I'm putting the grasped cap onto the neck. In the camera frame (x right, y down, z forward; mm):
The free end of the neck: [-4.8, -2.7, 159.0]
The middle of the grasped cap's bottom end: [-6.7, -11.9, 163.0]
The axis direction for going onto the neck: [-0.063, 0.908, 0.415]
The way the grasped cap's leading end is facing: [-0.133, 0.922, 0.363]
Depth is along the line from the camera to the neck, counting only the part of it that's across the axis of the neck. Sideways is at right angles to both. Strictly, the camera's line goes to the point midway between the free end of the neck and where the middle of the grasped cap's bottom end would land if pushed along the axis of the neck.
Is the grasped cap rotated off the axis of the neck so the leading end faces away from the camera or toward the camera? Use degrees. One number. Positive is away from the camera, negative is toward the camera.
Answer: -3
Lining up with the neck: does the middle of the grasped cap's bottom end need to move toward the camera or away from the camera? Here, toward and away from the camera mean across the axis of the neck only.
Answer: toward
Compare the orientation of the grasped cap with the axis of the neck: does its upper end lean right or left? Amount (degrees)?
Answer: right, 4°
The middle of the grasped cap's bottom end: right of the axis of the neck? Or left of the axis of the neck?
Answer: left
